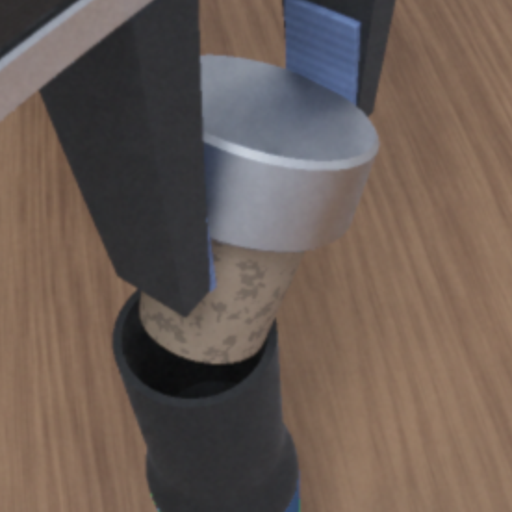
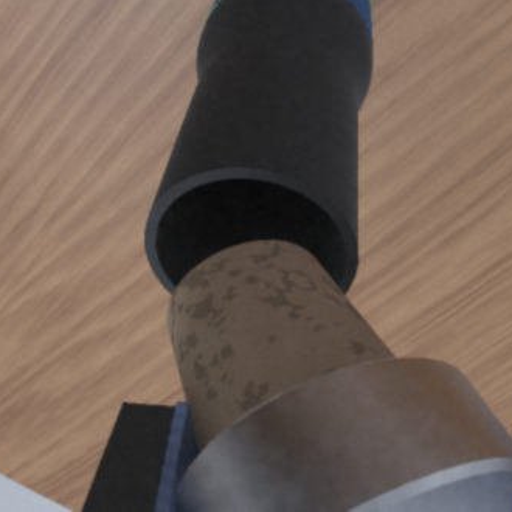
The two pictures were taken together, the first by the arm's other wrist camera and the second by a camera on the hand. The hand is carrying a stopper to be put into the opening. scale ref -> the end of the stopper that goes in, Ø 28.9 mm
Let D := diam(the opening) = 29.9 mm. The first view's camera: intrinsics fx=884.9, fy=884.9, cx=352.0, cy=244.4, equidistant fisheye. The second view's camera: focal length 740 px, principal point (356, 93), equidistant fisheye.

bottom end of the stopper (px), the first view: (202, 320)
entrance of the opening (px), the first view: (194, 333)
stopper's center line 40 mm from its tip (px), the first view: (255, 136)
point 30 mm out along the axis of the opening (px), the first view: (176, 239)
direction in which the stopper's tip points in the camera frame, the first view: [-0.31, 0.82, 0.48]
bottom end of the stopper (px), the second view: (246, 303)
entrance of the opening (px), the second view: (250, 256)
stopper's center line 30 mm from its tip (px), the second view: (329, 464)
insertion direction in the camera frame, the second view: [0.00, -0.49, 0.87]
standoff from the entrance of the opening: 0.007 m
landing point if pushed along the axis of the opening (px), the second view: (251, 270)
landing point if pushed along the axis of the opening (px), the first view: (206, 340)
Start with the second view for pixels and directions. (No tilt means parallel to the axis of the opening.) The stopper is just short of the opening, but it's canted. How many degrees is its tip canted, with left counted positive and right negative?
+26°
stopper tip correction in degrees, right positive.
26
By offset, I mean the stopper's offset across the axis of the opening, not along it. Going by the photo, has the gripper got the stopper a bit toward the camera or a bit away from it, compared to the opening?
A bit away from the camera, 3 mm.
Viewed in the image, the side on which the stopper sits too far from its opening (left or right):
Right
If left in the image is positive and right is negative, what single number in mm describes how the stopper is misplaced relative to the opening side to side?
-1 mm
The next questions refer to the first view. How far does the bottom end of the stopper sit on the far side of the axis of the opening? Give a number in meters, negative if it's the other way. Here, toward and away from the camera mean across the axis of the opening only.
-0.002
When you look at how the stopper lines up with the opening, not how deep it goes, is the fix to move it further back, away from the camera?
Yes
